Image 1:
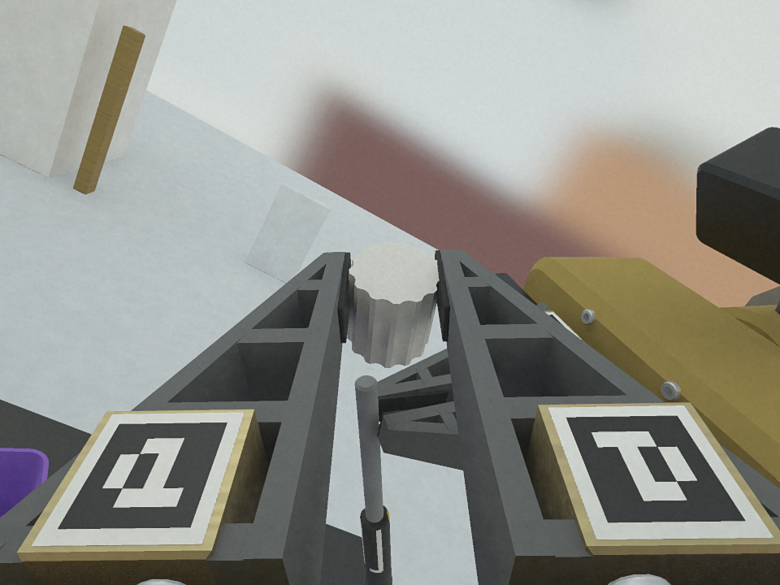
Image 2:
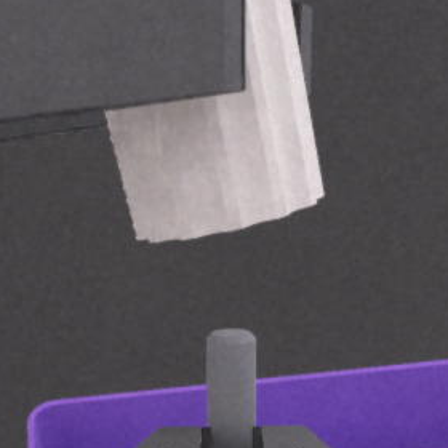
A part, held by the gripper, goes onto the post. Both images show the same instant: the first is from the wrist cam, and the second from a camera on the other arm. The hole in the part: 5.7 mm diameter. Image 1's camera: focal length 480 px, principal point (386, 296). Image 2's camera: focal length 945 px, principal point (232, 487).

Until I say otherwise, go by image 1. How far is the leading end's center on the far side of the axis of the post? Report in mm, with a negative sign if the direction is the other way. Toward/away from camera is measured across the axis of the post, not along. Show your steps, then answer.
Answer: Image 1: leading end at (387, 334), post at (365, 381)
Image 2: leading end at (229, 215), post at (231, 332)
Let g be the gap along the axis, d the offset away from image 1's camera, and s the offset to the right in image 1
s ≈ 5.6 mm
In image 1 it looks 9.9 mm out along the axis: 0.72 g + 0.7 d - 0.02 s = 9.9
In image 2 it looks 11.1 mm out along the axis: 0.98 g - 0.05 d - 0.21 s = 11.1
Solving: g = 12.6 mm, d = 1.3 mm
Final answer: 1.3

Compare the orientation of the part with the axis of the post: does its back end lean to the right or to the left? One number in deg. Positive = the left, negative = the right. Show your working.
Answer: Leading end at (387, 334)
10 mm back along its center line: (391, 304)
If it were straight, that would be at (386, 298)
The difference has a component of 4.4 px to the right
At about 4.71 px/mm, that's 4.4 / 4.71 = 0.9 mm
Its back end leans asin(0.9 / 10) = 5° that way, so its leading end points to the left
Final answer: -5

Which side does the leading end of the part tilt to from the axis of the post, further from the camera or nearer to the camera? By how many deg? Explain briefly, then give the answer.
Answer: If it were straight, the part would be seen about 51° from end-on
It's seen about 41° from end-on
Its back end leans 51 - 41 = 10° nearer to the camera, so its leading end points further from the camera
Final answer: further, 10 degrees
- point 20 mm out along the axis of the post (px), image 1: (361, 313)
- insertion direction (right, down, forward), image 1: [0.02, 0.83, 0.56]
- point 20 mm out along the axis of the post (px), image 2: (229, 132)
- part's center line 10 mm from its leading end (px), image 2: (206, 106)
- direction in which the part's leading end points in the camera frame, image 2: [0.21, 0.89, 0.40]
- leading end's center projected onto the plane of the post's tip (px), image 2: (230, 345)
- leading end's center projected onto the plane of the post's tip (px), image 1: (388, 375)

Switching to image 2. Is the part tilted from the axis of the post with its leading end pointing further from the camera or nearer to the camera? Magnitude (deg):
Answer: further, 3 degrees

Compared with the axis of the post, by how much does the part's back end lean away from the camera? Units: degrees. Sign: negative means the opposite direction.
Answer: -3
